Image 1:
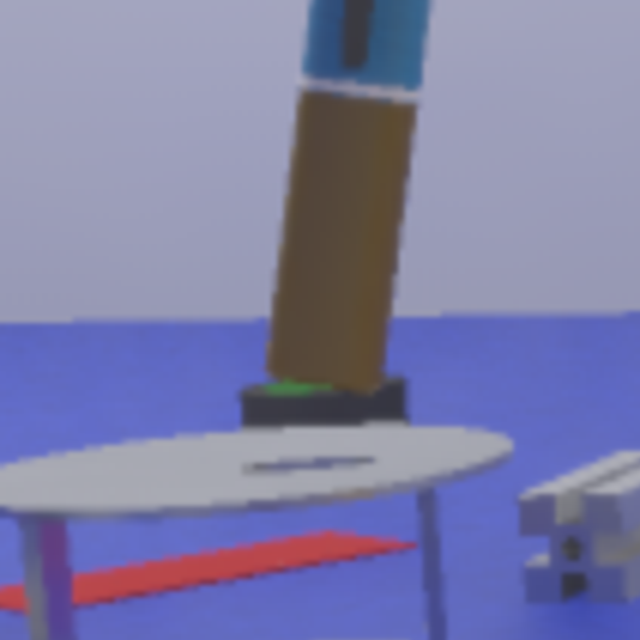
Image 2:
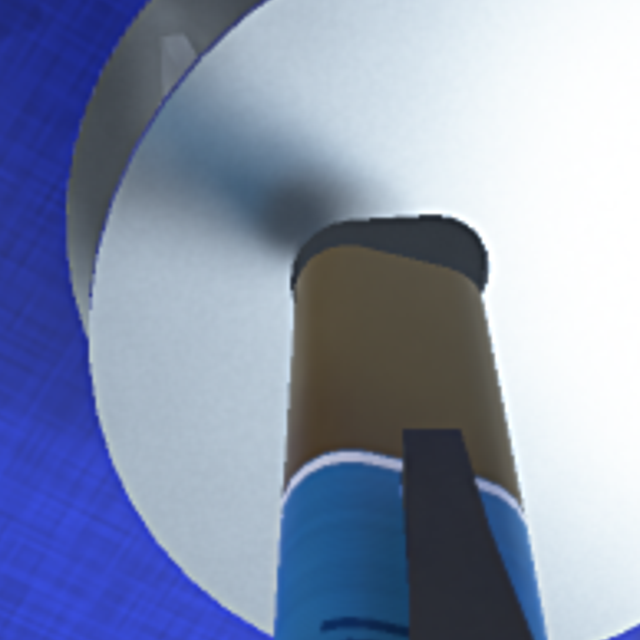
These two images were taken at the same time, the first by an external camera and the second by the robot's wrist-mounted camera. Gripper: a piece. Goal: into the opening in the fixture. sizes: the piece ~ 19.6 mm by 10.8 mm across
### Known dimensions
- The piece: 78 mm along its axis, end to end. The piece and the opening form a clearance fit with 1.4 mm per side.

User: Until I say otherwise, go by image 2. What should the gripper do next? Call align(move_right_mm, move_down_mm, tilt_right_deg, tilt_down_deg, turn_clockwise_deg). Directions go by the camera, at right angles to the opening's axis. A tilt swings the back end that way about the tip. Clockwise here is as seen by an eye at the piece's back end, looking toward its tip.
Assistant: align(3.2, 2.1, 12, -1, -15)

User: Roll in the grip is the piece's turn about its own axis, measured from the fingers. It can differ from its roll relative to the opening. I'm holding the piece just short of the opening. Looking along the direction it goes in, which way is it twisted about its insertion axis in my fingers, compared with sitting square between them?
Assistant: Clockwise

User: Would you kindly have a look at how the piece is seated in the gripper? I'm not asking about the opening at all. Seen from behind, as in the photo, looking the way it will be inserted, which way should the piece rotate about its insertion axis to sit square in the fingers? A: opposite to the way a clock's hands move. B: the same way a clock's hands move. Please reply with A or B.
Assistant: A

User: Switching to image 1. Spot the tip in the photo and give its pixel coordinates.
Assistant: (322, 384)

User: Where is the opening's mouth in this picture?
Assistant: (309, 464)

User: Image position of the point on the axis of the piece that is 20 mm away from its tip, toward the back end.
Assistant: (337, 260)

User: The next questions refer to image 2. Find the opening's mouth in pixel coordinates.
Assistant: (391, 275)

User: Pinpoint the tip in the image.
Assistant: (390, 301)

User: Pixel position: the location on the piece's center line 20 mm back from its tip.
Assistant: (396, 383)

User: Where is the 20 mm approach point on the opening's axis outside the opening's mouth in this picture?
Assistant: (438, 345)

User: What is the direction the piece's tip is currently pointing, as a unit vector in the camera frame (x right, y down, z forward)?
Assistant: [0.03, -0.54, 0.84]

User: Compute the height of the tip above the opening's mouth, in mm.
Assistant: 12.9

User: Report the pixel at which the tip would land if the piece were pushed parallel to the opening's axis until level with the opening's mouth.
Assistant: (362, 259)

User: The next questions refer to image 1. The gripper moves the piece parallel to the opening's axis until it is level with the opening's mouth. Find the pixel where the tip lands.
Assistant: (328, 464)

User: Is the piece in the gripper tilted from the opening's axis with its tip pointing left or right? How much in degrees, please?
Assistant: 12° left

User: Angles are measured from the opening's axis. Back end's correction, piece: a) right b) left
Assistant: b
